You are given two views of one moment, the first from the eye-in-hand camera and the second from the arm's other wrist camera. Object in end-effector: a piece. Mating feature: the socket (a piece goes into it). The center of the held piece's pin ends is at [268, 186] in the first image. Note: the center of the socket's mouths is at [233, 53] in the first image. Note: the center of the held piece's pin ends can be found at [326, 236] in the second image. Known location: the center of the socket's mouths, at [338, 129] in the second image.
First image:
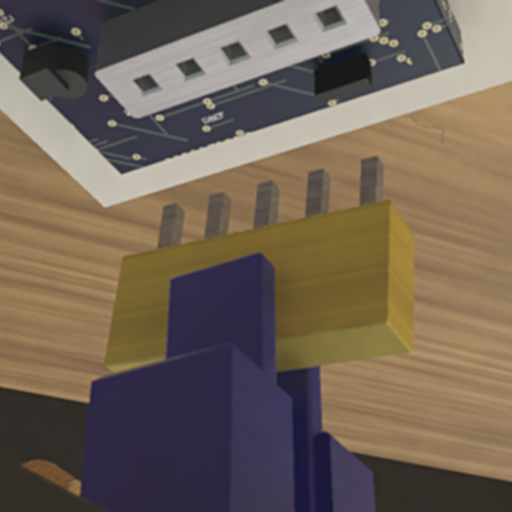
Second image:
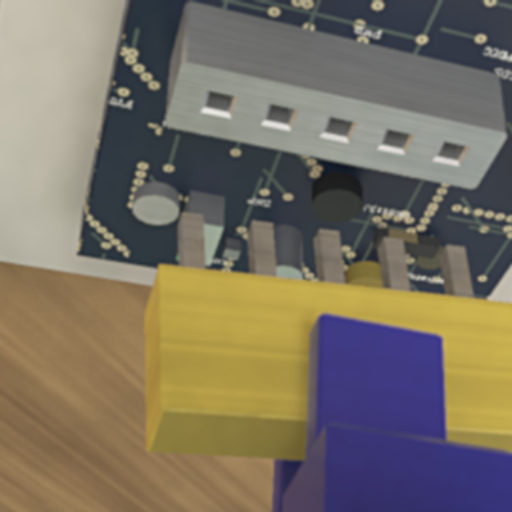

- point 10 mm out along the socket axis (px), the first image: [231, 102]
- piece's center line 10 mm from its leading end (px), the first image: [263, 245]
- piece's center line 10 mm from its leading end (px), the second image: [334, 306]
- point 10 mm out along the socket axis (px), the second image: [340, 187]
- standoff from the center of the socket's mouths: 23 mm
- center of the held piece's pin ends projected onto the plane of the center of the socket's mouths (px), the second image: [324, 94]
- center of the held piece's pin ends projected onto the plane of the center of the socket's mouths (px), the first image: [271, 69]
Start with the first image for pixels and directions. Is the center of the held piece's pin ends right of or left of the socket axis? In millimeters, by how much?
right, 6 mm
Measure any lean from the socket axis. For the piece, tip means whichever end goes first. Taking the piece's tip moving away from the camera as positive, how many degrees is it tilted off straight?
-3°
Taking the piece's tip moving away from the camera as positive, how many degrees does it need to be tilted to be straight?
3°
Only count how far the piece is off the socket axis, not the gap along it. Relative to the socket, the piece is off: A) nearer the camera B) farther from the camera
B
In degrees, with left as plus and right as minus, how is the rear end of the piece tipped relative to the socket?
+3°
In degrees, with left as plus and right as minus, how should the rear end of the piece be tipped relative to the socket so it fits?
-3°
